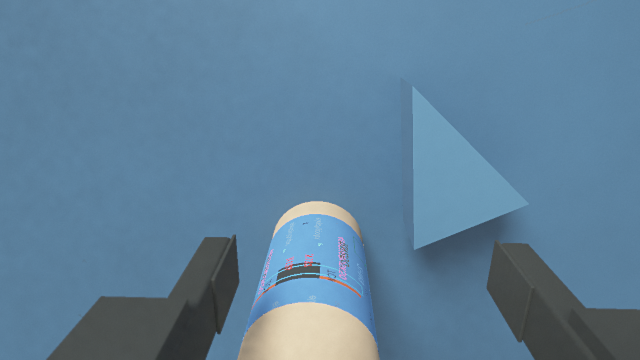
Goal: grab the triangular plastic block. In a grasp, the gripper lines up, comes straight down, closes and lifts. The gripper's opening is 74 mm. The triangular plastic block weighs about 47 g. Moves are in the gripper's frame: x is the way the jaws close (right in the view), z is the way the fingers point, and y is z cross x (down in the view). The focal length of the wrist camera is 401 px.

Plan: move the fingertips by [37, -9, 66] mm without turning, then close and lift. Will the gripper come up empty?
No.

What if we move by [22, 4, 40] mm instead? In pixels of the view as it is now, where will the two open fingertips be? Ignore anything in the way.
[317, 213] and [508, 217]

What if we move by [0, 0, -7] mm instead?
[232, 271] and [498, 277]

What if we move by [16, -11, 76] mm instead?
[306, 149] and [467, 152]

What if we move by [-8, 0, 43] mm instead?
[242, 200] and [430, 204]

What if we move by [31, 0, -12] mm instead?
[342, 286] and [626, 293]

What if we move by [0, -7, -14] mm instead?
[224, 264] and [514, 270]

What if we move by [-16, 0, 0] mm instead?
[184, 257] and [435, 263]

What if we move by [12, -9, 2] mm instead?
[276, 231] and [533, 236]
